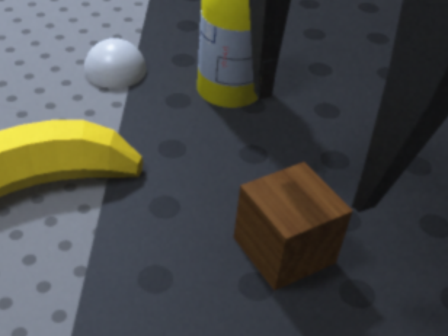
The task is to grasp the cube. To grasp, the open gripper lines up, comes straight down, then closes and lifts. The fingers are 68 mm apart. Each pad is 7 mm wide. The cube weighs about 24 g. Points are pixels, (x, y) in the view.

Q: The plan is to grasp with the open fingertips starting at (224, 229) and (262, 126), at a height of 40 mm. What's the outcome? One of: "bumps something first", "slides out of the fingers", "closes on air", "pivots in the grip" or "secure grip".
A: closes on air
